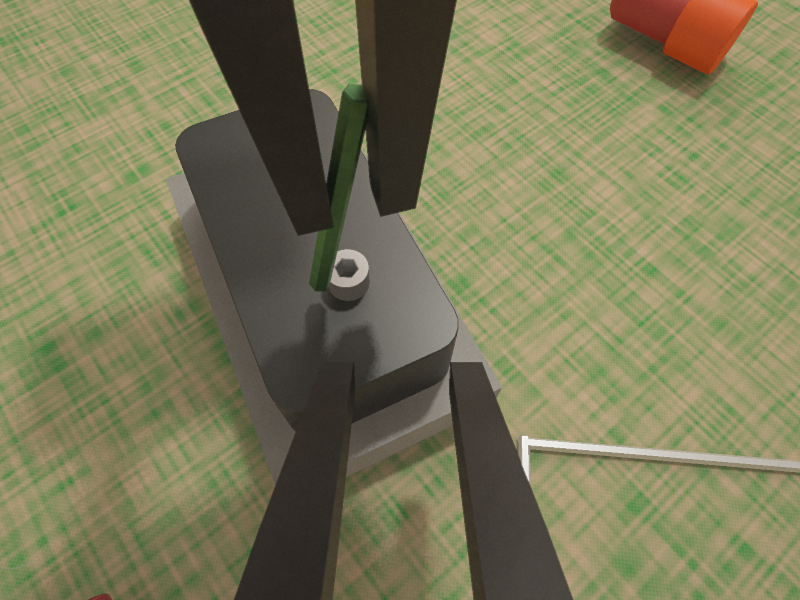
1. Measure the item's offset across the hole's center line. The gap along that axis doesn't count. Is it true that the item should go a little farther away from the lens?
Yes
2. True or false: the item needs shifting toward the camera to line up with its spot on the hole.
False
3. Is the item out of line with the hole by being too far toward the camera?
Yes
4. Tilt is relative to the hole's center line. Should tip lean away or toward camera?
away
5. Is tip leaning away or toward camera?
toward
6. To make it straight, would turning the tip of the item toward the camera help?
No
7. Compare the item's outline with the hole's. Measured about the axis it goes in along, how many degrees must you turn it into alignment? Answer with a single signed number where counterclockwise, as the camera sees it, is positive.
-13 degrees
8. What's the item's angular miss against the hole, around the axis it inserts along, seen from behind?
13 degrees counterclockwise
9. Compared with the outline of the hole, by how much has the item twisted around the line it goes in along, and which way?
Anticlockwise, 13°.
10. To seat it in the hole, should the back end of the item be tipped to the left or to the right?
left
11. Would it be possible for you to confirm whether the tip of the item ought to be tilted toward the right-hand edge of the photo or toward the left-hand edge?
It ought to be tilted toward the right-hand edge.
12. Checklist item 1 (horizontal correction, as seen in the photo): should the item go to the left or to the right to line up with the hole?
Right
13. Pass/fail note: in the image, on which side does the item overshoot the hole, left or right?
Left
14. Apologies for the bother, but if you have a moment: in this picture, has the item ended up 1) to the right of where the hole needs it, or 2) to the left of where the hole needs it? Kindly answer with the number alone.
2
